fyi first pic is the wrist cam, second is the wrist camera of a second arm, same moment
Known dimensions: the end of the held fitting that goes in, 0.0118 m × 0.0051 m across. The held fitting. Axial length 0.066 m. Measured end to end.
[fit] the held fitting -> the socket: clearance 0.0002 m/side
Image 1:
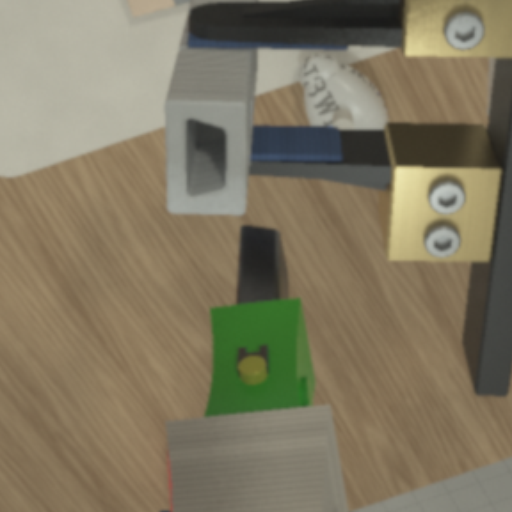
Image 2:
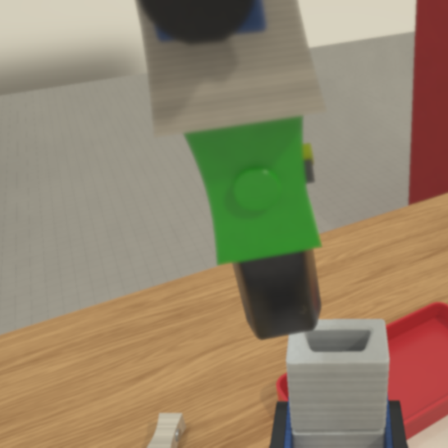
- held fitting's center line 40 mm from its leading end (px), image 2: (233, 61)
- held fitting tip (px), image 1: (265, 256)
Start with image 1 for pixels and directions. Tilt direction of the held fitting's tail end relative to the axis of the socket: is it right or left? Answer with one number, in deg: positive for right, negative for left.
1.3
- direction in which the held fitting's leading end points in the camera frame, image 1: [0.01, -0.52, 0.85]
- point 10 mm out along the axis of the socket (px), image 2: (337, 294)
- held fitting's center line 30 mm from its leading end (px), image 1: (261, 432)
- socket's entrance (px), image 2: (337, 338)
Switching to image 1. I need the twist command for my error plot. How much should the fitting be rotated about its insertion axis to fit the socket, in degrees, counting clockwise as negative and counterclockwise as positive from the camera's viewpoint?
-9.5°
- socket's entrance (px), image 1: (205, 160)
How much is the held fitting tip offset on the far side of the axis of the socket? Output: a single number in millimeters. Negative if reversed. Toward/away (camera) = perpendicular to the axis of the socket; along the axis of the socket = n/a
7.1
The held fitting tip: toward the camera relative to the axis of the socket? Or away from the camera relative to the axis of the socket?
away
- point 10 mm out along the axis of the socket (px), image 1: (199, 197)
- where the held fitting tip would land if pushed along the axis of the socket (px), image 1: (268, 211)
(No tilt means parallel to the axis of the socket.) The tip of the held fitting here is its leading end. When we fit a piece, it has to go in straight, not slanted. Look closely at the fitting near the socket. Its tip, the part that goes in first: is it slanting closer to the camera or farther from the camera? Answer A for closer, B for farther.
A
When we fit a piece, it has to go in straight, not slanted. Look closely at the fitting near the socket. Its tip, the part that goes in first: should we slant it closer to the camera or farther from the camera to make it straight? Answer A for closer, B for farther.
B
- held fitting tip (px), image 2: (285, 324)
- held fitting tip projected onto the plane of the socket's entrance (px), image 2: (289, 376)
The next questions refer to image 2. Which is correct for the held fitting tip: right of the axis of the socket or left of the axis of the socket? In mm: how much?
left, 8.4 mm
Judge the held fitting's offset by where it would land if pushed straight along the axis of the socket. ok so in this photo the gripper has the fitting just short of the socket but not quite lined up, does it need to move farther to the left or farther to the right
farther to the right
